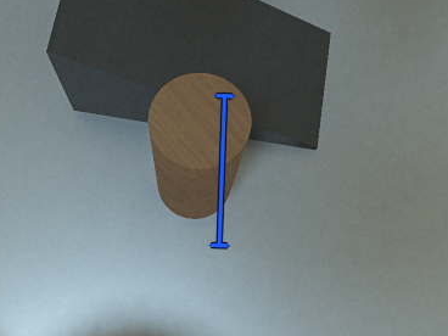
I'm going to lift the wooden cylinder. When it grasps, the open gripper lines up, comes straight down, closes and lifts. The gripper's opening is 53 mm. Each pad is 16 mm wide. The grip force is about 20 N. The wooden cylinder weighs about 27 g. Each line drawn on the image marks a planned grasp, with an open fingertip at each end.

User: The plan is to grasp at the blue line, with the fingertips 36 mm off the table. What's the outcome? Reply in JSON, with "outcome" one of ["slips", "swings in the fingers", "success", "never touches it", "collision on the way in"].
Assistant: {"outcome": "success"}
